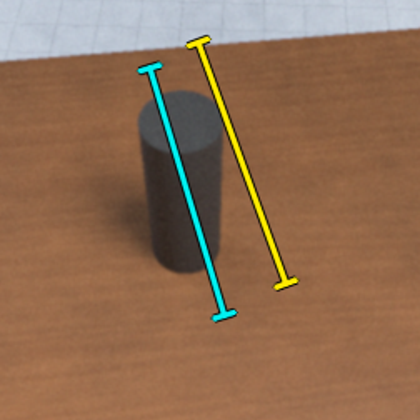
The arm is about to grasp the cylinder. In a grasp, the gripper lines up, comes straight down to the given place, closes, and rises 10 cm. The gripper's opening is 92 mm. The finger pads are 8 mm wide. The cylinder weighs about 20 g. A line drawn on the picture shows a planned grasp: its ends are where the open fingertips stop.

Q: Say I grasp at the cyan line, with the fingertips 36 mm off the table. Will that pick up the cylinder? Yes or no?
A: Yes
